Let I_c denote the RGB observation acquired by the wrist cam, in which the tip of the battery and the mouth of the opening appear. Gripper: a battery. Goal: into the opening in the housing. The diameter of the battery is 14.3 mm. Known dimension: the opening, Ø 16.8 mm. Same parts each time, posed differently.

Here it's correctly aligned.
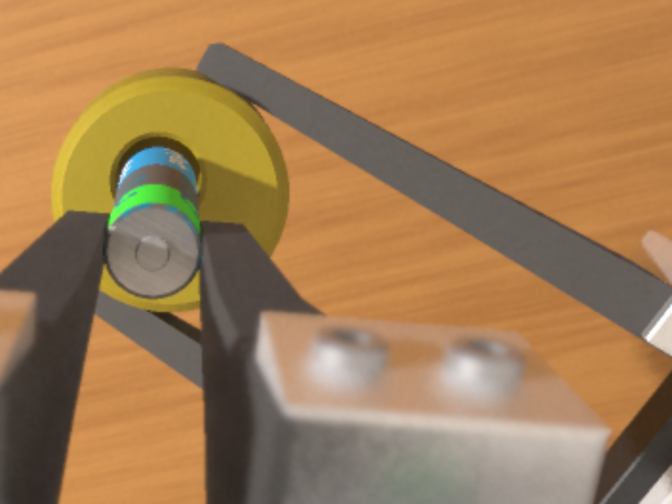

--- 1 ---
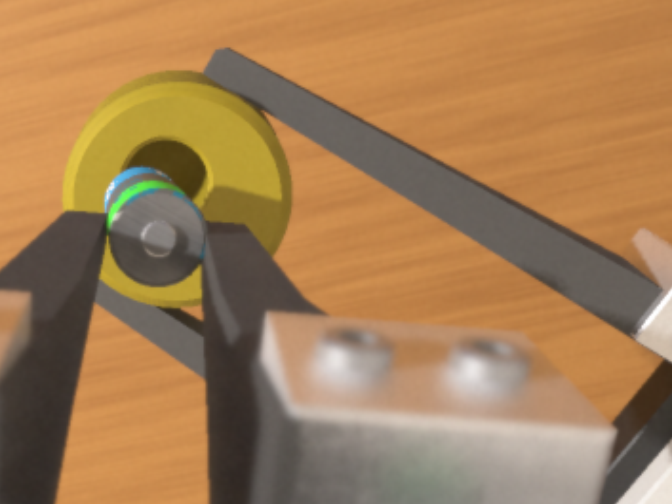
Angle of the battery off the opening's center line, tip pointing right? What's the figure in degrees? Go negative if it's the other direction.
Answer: -4.5
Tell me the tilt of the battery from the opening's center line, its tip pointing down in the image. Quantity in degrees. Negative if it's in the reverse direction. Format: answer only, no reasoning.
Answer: 8.5
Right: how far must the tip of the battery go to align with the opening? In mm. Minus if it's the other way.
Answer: 4.4
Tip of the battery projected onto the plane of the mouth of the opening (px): [143, 191]
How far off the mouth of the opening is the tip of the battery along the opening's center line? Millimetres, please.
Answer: Can't tell exactly when looking along the axis: probably 4 to 26 mm. A side view would help.

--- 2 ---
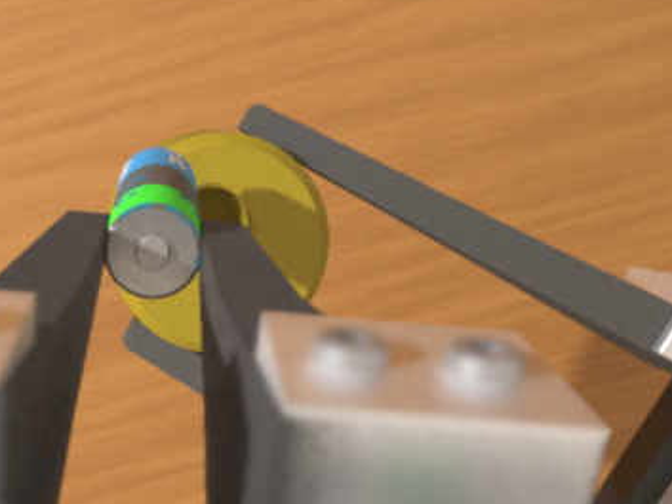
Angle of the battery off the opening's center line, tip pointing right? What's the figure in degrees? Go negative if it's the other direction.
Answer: 7.9
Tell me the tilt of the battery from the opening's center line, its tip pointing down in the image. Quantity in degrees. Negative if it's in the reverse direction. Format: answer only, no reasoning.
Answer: -6.7
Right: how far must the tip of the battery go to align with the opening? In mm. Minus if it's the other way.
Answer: 13.4
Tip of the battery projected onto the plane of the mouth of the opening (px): [148, 179]
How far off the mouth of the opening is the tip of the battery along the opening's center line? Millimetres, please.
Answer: Can't tell exactly when looking along the axis: probably 8 to 30 mm. A side view would help.
